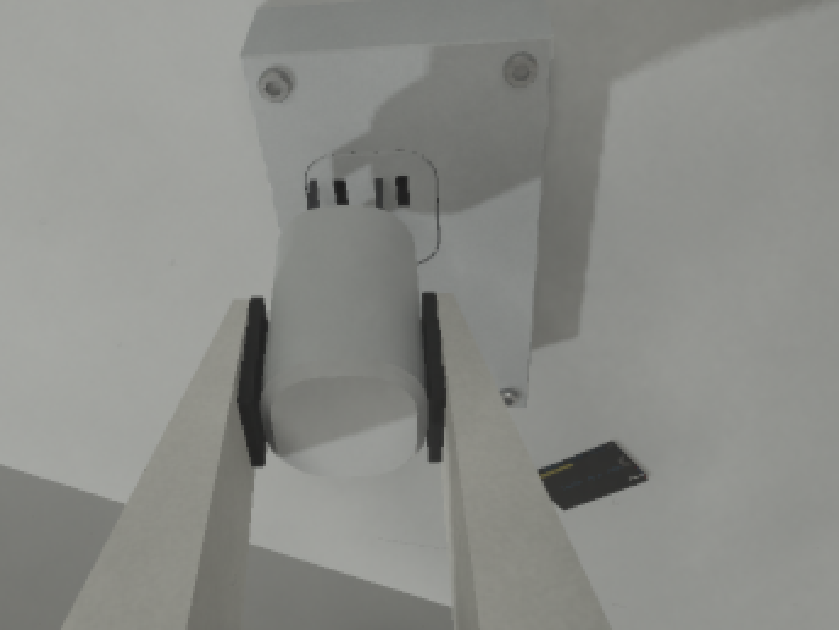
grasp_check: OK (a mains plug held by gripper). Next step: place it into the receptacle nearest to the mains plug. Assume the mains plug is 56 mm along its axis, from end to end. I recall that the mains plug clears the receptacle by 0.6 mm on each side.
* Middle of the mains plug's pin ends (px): (347, 212)
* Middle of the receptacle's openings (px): (374, 213)
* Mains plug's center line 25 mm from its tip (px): (346, 295)
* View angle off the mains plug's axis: 36 degrees
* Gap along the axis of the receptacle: 4.9 mm
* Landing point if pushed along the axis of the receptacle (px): (349, 198)
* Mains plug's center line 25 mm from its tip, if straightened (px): (337, 296)

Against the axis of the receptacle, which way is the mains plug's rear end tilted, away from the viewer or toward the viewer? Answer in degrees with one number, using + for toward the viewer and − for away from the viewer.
1

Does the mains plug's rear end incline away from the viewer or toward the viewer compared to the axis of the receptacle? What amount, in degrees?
1 degree toward

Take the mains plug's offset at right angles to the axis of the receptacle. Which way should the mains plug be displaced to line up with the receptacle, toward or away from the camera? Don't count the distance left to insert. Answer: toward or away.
away

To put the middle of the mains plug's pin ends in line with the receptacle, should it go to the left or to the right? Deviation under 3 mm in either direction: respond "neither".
Right

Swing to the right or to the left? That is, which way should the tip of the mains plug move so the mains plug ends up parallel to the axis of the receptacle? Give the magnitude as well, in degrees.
4 degrees right
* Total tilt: 4 degrees
